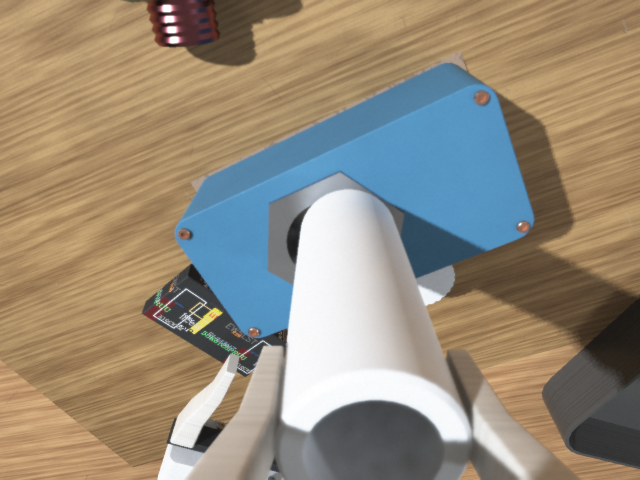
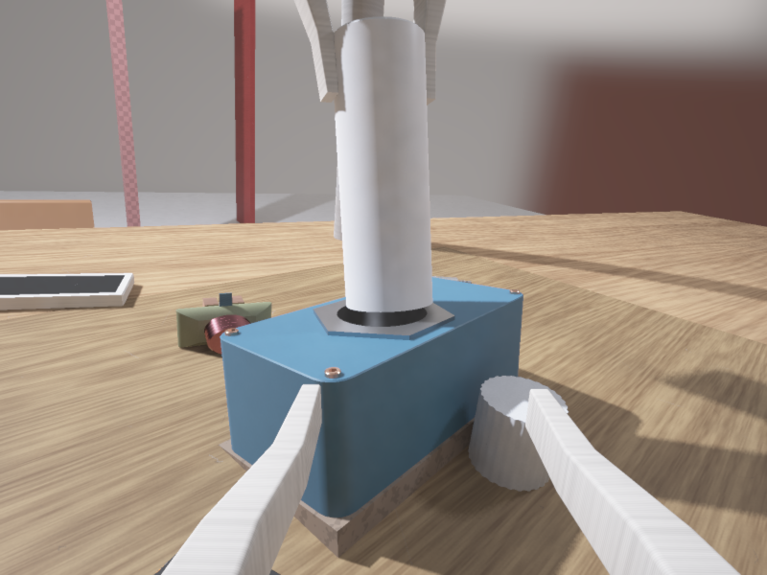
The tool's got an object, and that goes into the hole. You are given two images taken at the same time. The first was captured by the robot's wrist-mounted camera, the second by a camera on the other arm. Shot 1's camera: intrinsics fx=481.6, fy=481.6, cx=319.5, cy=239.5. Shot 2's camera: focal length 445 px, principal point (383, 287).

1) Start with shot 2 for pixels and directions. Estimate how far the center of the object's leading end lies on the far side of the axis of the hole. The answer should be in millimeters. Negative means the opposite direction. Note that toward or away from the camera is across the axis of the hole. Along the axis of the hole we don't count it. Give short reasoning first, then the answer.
Shot 2: tip at (389, 303), hole at (381, 312)
Shot 1: tip at (348, 235), hole at (333, 243)
Let g be the gap along the axis, d the offset away from shot 2's camera, and s the offset to the right in shot 2
s ≈ 3.4 mm
In shot 2 it looks 4.0 mm out along the axis: 0.96 g + 0.3 d = 4.0
In shot 1 it looks -3.1 mm out along the axis: 0.49 g - 0.79 d + 0.37 s = -3.1
Solving: g = 2.0 mm, d = 6.8 mm
So: 6.8
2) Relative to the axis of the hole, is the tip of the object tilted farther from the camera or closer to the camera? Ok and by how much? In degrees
5° closer
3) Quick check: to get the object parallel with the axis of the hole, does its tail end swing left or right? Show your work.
Tip at (389, 303)
50 mm back along its center line: (384, 188)
If it were straight, that would be at (388, 187)
The difference has a component of 4.5 px left
At about 2.37 px/mm, that's 4.5 / 2.37 = 1.9 mm
Its tail end leans asin(1.9 / 50) = 2° that way, so its tip points right
So: Right
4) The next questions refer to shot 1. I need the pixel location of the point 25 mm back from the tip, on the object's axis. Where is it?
(351, 262)
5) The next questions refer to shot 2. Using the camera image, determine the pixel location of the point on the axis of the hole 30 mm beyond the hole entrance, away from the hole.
(381, 242)
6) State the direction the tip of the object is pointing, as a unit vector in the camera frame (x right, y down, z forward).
[0.05, 0.99, 0.15]
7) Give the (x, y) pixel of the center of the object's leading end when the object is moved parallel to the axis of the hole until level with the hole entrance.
(389, 307)
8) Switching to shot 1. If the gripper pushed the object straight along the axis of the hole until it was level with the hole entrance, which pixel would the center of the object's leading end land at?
(347, 232)
